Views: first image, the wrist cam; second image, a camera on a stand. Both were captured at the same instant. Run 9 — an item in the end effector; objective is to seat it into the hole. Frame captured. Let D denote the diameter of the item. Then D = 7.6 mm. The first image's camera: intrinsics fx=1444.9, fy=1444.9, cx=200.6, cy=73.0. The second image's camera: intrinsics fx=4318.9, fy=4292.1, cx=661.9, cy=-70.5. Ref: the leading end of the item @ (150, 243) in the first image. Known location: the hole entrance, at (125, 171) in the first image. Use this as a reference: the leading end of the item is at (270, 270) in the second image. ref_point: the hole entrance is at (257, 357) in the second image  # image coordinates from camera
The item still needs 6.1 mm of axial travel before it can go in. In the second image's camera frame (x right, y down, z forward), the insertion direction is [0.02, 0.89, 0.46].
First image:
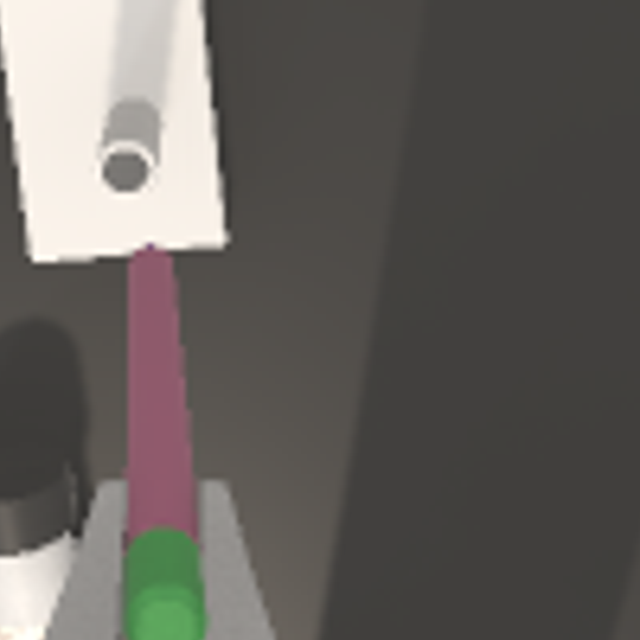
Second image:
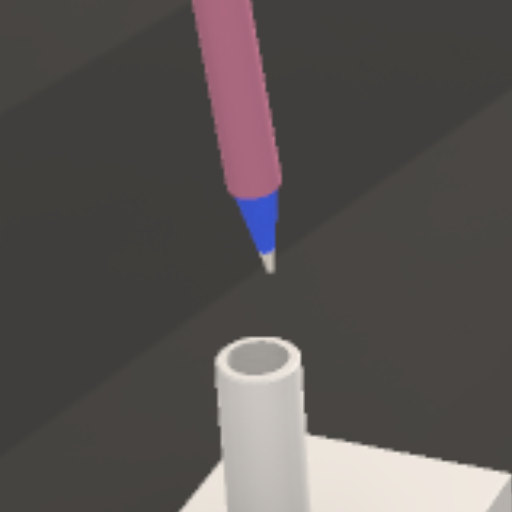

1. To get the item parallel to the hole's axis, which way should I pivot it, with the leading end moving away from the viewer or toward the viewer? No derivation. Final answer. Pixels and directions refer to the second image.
toward
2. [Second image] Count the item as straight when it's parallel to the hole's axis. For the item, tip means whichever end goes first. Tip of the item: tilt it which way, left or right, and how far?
5° to the left
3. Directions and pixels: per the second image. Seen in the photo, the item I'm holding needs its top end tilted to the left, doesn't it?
No
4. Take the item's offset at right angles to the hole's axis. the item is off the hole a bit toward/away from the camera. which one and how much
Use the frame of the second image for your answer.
away, 12.6 mm
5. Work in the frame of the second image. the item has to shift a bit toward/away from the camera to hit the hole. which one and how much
toward, 12.6 mm
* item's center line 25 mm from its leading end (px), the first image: (151, 282)
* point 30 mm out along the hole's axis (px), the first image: (116, 225)
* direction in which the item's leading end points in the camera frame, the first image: [-0.05, -0.14, 0.99]
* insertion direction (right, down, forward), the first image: [0.00, -0.23, 0.97]
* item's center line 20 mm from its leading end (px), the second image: (248, 152)
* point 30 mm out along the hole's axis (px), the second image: (243, 170)
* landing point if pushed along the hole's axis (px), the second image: (273, 307)
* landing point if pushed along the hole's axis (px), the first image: (151, 232)
